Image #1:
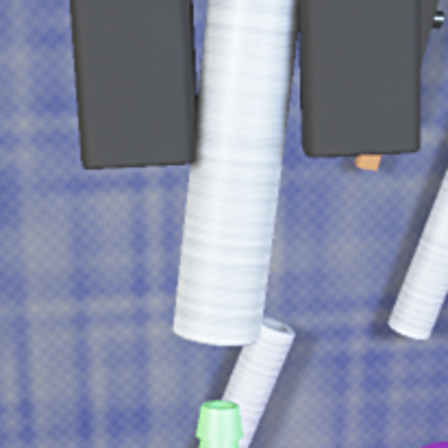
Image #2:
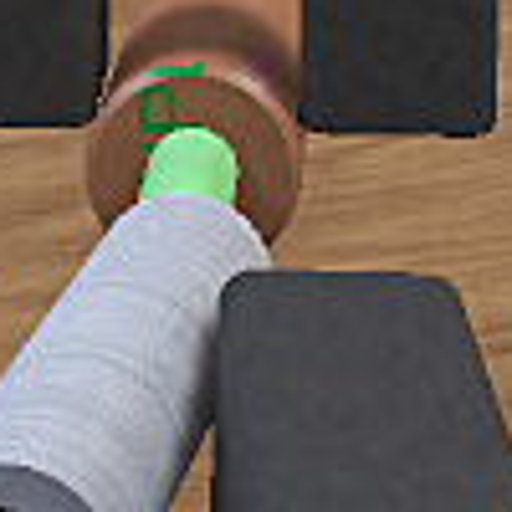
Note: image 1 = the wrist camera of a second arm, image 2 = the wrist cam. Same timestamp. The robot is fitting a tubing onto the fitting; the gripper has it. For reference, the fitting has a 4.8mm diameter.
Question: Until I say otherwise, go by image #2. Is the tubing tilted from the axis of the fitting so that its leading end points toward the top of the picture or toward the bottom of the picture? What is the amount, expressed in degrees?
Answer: 0°

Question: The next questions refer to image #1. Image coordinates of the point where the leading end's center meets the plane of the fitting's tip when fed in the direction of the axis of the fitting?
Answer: (214, 402)

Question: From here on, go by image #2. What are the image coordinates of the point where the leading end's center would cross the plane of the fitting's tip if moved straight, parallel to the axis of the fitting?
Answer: (191, 245)

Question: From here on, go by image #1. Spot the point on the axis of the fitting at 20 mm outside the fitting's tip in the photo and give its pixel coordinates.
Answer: (225, 202)

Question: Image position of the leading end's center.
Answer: (216, 336)

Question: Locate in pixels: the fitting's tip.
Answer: (220, 405)

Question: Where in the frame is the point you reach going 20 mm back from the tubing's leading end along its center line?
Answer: (240, 130)

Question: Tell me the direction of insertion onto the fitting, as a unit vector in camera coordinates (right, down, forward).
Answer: [-0.01, 0.93, 0.36]

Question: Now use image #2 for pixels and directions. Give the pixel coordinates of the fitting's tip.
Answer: (179, 228)

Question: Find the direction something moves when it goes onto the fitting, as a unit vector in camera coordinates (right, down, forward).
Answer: [0.09, -0.24, 0.97]

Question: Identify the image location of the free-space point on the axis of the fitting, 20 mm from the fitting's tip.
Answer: (156, 329)

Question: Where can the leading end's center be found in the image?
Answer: (184, 278)

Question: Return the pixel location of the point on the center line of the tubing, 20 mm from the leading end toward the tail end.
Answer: (118, 385)

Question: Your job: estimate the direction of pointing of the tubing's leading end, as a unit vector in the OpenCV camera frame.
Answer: [0.18, -0.23, 0.96]

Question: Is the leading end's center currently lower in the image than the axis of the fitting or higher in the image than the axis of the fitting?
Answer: lower

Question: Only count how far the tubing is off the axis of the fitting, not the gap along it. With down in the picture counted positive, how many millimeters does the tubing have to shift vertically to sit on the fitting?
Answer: -0.9 mm

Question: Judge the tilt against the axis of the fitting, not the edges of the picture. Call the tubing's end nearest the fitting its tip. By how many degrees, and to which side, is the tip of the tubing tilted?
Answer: 5° to the right

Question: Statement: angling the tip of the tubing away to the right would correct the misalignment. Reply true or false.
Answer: false
